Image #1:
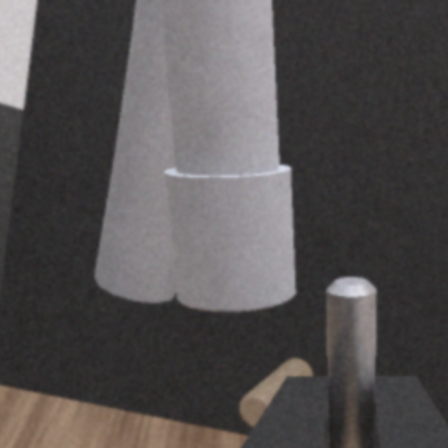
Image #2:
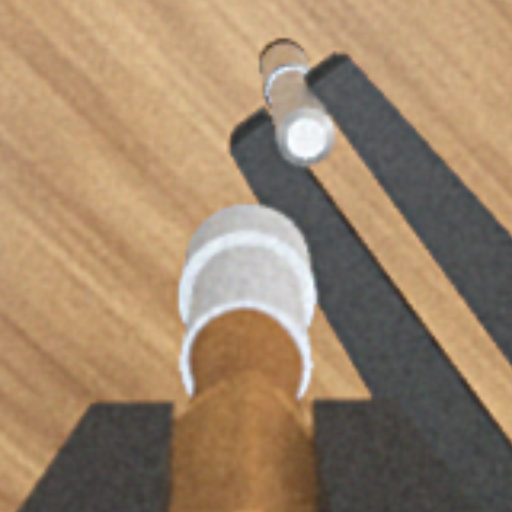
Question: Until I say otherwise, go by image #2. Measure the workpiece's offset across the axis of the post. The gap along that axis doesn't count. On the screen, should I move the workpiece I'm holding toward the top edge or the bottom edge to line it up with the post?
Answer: top
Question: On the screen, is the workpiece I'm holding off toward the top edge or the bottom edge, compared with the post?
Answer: bottom
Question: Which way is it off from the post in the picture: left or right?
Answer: Left
